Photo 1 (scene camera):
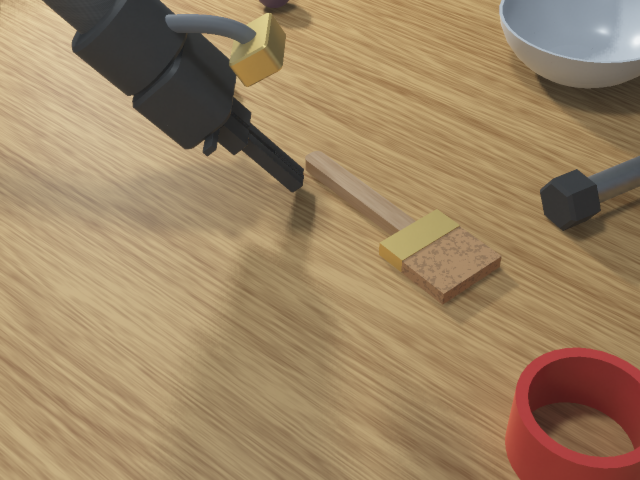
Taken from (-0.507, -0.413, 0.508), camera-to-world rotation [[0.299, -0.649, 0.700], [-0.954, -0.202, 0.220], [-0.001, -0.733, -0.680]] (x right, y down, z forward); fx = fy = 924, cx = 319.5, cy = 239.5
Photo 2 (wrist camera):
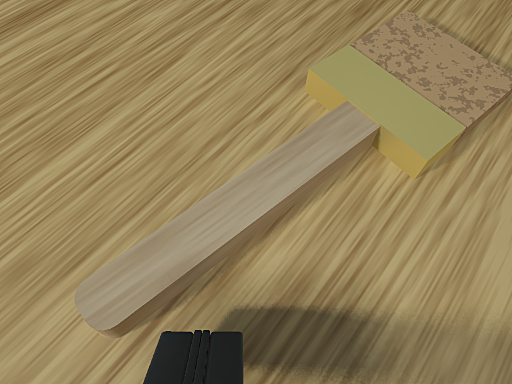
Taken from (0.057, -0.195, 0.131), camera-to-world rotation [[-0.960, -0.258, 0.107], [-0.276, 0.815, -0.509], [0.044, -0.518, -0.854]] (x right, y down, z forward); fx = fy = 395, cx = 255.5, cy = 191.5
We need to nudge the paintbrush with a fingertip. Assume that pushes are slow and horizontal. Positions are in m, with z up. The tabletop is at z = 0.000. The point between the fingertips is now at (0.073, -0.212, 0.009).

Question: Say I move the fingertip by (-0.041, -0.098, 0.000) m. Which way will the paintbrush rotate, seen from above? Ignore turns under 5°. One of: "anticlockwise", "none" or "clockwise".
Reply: none

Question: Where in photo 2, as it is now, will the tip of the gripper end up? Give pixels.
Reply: (382, 133)

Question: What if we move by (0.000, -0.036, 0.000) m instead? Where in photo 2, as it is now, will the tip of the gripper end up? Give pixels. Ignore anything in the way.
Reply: (239, 239)
